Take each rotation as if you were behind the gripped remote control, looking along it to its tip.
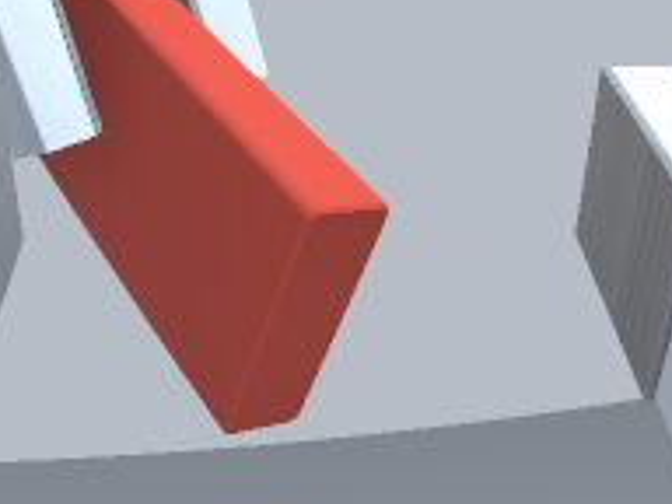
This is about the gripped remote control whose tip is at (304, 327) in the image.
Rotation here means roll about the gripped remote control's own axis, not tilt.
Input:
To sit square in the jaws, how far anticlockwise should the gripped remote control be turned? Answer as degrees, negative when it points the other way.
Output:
-20
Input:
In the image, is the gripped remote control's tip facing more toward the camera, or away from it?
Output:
Toward
